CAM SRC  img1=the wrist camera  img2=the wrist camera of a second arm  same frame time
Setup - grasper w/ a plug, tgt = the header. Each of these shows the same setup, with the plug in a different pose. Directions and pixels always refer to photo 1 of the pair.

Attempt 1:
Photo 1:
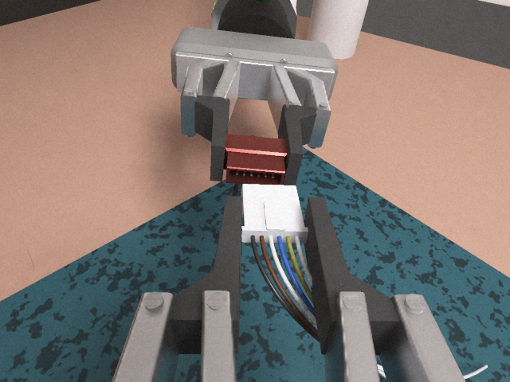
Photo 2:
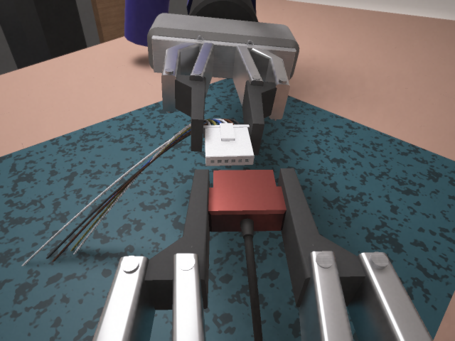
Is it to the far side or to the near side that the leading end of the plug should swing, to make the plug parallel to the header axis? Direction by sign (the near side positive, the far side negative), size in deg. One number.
-1

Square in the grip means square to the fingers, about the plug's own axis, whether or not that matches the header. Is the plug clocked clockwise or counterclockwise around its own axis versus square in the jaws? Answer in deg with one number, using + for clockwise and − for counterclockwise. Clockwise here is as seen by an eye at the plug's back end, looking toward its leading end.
4
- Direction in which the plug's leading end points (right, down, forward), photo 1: [-0.05, -0.66, 0.75]

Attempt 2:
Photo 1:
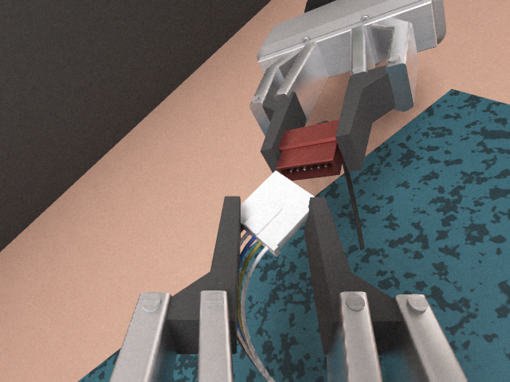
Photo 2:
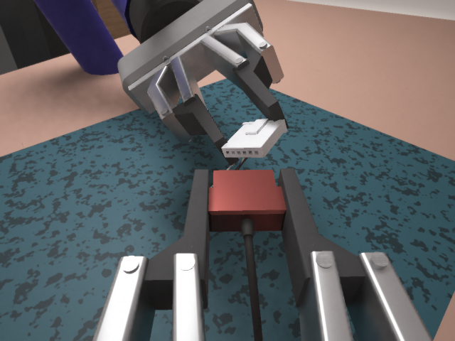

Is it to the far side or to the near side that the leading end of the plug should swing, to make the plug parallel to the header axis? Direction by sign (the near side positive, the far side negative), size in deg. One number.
-18

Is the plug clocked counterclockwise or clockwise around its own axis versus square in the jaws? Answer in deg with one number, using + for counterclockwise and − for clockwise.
17
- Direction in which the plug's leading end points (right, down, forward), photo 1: [0.69, -0.68, 0.26]

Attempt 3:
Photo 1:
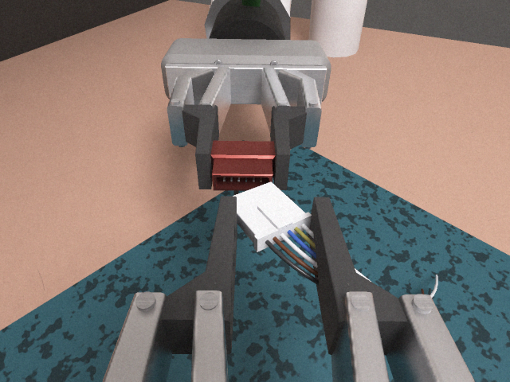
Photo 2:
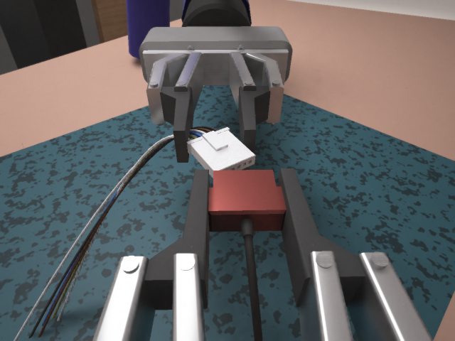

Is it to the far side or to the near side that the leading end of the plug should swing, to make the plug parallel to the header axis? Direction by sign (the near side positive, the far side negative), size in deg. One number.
2

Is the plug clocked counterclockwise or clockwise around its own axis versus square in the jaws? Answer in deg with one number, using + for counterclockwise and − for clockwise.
0
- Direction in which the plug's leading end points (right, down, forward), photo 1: [-0.52, -0.52, 0.67]

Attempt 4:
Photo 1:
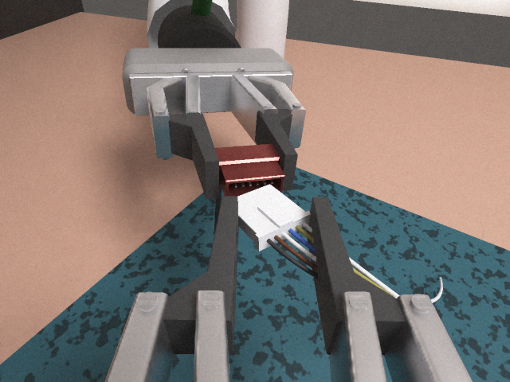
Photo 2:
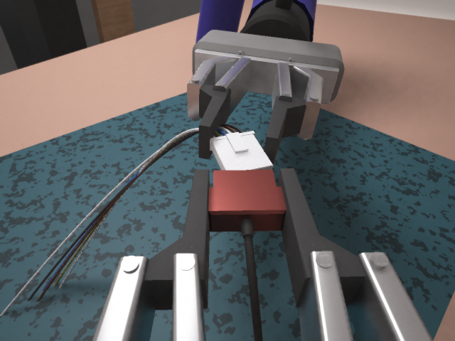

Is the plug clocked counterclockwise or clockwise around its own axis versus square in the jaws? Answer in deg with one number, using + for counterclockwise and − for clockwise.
2
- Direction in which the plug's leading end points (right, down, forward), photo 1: [-0.55, -0.46, 0.70]
